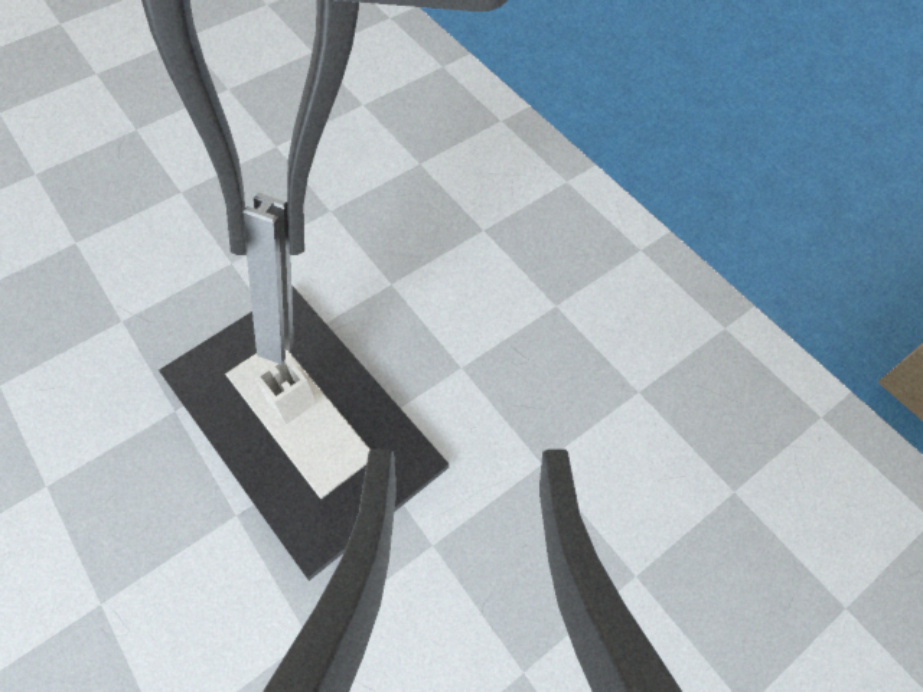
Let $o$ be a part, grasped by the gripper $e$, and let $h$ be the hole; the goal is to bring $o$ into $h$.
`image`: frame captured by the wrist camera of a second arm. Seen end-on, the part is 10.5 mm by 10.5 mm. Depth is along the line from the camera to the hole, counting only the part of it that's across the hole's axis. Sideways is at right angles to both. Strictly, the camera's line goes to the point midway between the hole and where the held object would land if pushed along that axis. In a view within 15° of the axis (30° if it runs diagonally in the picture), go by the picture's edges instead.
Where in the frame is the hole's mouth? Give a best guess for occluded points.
[280, 378]
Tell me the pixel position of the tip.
[275, 351]
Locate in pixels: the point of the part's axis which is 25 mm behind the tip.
[272, 311]
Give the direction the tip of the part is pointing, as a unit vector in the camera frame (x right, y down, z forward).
[-0.17, 0.60, 0.78]
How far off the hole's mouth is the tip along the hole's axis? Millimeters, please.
13 mm
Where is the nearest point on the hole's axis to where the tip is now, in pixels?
[273, 363]
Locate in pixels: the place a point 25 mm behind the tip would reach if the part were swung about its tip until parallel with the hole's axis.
[260, 318]
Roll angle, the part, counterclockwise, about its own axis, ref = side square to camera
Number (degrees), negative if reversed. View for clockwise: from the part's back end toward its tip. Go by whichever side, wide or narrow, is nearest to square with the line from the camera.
-30
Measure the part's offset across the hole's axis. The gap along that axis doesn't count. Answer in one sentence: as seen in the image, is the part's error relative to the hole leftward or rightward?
Its error is rightward.
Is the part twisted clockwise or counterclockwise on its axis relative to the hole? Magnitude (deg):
31° counterclockwise
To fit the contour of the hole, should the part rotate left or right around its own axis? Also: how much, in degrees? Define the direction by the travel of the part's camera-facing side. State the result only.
31° left
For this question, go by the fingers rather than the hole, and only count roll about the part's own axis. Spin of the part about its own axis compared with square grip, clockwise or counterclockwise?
clockwise
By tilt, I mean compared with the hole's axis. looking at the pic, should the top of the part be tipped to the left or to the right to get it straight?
left
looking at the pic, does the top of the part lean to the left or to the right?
right
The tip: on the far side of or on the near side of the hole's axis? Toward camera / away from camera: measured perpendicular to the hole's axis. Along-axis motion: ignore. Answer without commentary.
far side
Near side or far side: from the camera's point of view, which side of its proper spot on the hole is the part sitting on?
Far side
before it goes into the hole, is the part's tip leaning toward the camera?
yes
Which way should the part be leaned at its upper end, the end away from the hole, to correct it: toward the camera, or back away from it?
Toward the camera
